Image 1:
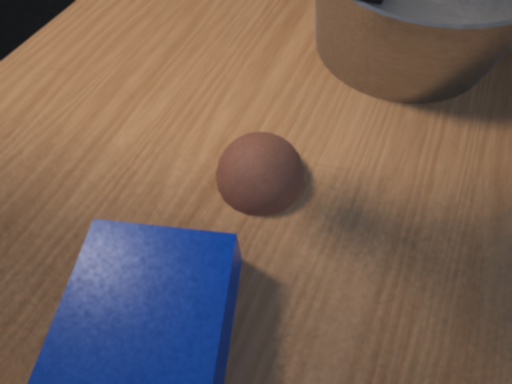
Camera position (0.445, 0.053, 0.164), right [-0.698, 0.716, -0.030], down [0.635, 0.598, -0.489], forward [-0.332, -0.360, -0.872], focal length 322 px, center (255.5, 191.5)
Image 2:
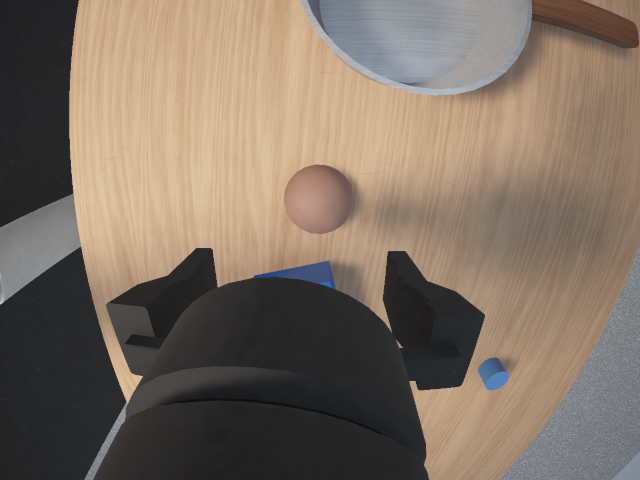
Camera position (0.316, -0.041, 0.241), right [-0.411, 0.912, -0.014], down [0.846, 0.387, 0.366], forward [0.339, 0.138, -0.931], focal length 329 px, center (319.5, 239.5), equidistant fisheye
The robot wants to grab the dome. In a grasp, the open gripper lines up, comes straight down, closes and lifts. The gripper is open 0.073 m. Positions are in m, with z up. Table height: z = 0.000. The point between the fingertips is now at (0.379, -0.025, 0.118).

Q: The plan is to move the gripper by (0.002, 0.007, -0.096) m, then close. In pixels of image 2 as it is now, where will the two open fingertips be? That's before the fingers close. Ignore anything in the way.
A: (266, 216) and (369, 217)

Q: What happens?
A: It slips out of the fingers as they lift.

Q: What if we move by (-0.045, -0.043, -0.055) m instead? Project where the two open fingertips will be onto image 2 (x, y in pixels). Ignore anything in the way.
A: (201, 132) and (333, 128)

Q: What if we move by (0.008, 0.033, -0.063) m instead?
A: (292, 258) and (407, 259)

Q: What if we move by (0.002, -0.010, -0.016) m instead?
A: (206, 254) and (358, 256)
